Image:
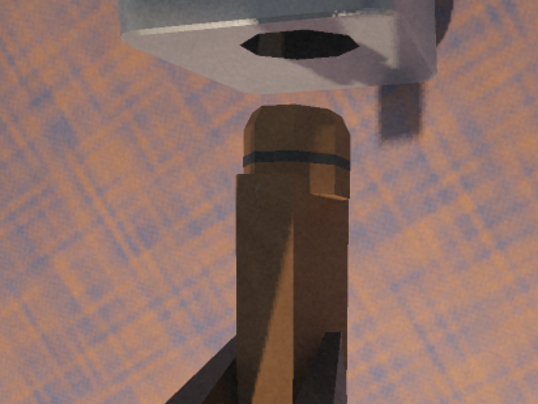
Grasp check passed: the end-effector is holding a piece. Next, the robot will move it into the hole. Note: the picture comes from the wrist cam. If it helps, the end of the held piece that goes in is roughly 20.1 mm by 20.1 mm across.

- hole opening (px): [301, 45]
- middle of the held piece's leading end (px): [297, 114]
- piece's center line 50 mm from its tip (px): [296, 356]
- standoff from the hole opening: 14.4 mm
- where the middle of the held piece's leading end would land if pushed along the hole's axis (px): [292, 40]
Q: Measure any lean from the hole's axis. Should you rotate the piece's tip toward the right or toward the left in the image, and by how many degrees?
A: Toward the left, 4°
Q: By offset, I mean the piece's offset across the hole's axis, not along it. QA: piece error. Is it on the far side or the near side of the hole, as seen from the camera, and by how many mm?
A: Near side, 4.7 mm
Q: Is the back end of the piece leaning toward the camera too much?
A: Yes
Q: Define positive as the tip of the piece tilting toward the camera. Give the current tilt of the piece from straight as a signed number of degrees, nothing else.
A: -4
